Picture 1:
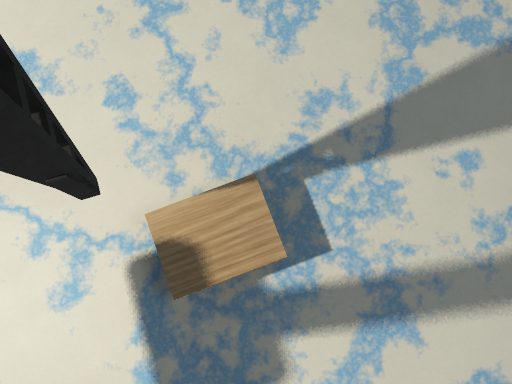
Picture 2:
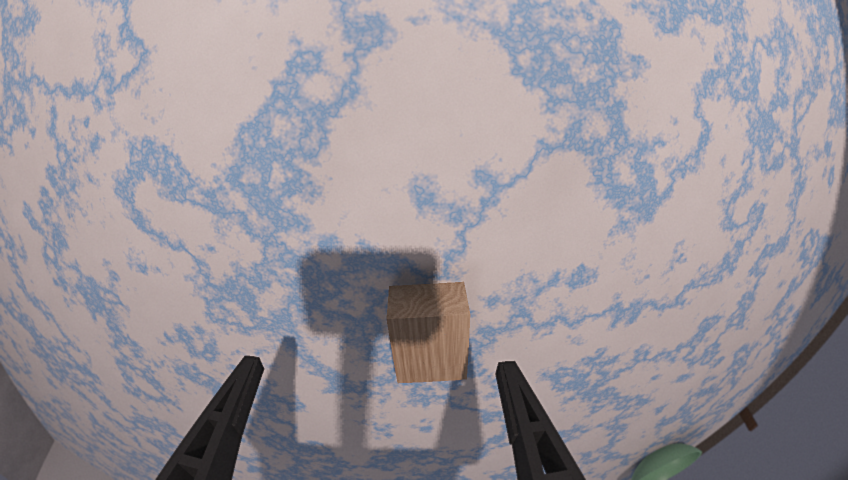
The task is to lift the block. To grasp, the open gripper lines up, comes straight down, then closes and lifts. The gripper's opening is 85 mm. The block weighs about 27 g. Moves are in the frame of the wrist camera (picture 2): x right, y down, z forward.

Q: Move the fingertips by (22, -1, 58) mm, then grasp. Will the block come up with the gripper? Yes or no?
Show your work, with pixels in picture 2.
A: Open fingertips: (351, 326) and (516, 324)
Their height above the table: 13 mm
Way in: clear.
The fingers overlap it by 11 mm from their tips.
Width at the pads: 37 mm
Once gripped, the pads press on it head-on.
Weight: about 27 g
Center of mass: (429, 335), 7 mm horizontally from the middle of where it's gripped
The pads can hold that.
Answer: Yes

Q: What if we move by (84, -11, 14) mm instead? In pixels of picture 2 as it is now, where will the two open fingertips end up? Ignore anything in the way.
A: (490, 329) and (666, 315)

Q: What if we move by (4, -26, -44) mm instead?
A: (194, 318) and (555, 325)
